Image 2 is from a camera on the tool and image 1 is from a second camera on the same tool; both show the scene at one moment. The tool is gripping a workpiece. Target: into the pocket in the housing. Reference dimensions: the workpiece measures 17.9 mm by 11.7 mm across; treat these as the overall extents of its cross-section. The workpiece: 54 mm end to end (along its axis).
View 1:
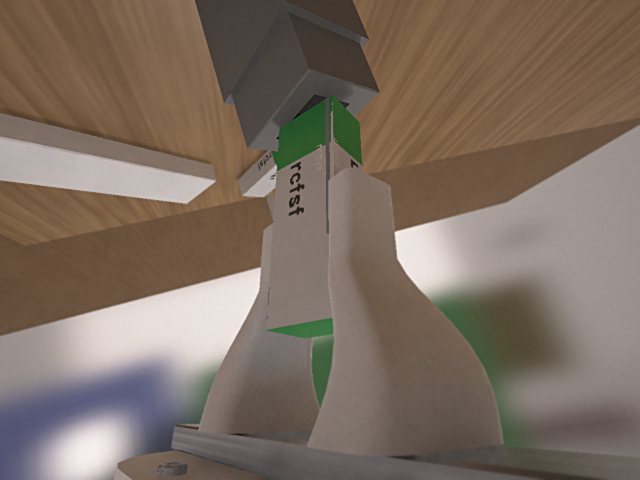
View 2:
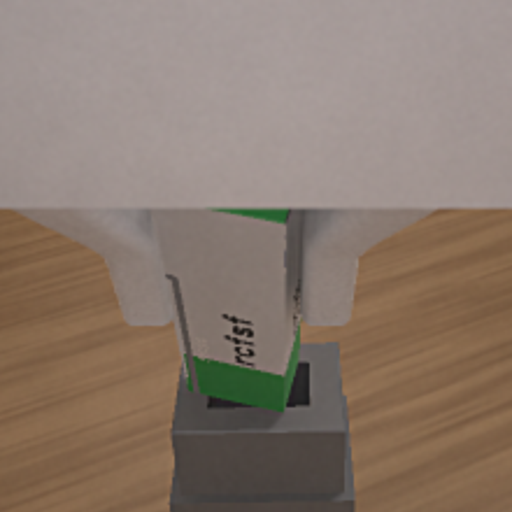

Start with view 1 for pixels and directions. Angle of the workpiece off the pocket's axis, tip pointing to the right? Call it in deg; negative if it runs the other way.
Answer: 15
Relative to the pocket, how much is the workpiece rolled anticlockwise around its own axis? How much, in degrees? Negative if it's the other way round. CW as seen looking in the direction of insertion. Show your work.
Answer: Across its tip, its midline runs from [294, 139] to [346, 108]
Matched to the pocket, that would run from [300, 143] to [340, 103]
So it's rolled about 14° clockwise
Answer: -14
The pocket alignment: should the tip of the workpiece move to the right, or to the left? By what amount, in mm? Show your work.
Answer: Tip at [319, 124], pocket at [311, 121]
Gap along the axis ≈ 3.1 mm
Pushed straight in, it lands at [315, 115]
Its miss has a component of 5.6 px to the right
Scale that way ≈ 3.7 px/mm
Offset = 5.6 / 3.7 = 1.5 mm
Answer: left, 1.5 mm
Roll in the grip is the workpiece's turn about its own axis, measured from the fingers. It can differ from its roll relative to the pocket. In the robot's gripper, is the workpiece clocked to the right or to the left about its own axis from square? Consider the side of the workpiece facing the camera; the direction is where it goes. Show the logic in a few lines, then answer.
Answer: Across its tip, its midline runs from [294, 139] to [346, 108]
Square in the fingers, that would run from [300, 143] to [340, 103]
So it's rolled about 14° to the right
Answer: right
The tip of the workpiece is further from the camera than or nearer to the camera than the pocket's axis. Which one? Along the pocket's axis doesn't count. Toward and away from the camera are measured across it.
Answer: nearer
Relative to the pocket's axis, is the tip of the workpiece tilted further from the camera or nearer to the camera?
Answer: further
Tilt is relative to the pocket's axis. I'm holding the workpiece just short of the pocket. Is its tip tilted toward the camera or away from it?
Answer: Away from the camera.
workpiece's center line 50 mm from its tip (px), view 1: [318, 311]
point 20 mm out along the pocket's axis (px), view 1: [334, 186]
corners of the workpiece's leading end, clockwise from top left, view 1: [279, 128], [332, 93], [359, 121], [308, 150]
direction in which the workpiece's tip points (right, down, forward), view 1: [0.00, -0.90, 0.43]
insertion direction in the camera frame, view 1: [-0.30, -0.92, 0.24]
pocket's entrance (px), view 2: [259, 384]
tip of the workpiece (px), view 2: [244, 374]
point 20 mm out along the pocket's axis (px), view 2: [254, 297]
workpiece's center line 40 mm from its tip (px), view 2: [233, 241]
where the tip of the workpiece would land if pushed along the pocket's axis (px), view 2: [245, 386]
